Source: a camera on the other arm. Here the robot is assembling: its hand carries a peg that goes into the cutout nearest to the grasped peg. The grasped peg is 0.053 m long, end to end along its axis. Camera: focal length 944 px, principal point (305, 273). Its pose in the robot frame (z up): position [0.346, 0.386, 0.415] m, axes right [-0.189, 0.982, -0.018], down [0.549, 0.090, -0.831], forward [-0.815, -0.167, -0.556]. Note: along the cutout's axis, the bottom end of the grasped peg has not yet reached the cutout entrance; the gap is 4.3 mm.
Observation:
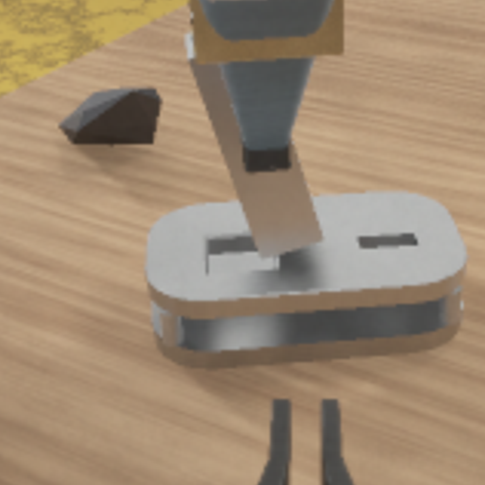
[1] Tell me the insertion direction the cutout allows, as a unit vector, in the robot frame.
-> [0.00, 0.00, -1.00]

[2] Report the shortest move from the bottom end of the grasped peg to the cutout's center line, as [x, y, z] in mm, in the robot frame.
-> [3.4, -11.5, 0.0]

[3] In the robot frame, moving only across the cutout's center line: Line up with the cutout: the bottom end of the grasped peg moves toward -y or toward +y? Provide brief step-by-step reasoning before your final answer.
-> Move to the right ≈ -12.0 mm, along [-0.25, 0.97, 0.00]
Move further from the camera ≈ -0.4 mm, along [-0.97, -0.25, 0.00]
y: -12.0 × 0.97 + -0.4 × -0.25 = -11.5 mm
So: -y

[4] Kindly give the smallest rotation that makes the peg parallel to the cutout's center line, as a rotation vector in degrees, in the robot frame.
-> [-14, -4, 0]

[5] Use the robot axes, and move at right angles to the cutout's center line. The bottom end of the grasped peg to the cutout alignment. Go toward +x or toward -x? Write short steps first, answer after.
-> Move to the right ≈ -12.0 mm, along [-0.25, 0.97, 0.00]
Move further from the camera ≈ -0.4 mm, along [-0.97, -0.25, 0.00]
x: -12.0 × -0.25 + -0.4 × -0.97 = 3.4 mm
So: +x

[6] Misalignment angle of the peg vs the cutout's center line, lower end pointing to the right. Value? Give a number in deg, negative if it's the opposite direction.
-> 14

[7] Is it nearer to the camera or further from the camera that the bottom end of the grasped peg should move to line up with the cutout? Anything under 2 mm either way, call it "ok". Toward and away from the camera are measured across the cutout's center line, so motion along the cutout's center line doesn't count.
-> ok

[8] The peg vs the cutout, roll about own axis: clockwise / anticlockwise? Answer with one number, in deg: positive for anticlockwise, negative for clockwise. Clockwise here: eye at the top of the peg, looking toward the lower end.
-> 2

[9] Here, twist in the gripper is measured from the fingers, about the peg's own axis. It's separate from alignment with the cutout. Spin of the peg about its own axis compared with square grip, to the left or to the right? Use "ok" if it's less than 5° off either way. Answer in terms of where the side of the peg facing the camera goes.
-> ok
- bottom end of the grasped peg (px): (288, 233)
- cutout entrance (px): (241, 251)
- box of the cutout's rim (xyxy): [207, 232, 276, 272]
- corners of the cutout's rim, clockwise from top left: (207, 236), (271, 232), (276, 267), (208, 272)
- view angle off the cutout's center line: 58°
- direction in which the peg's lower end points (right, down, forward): [0.26, 0.79, 0.56]
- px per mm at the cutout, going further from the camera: 2.2
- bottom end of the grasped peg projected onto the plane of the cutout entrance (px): (289, 248)
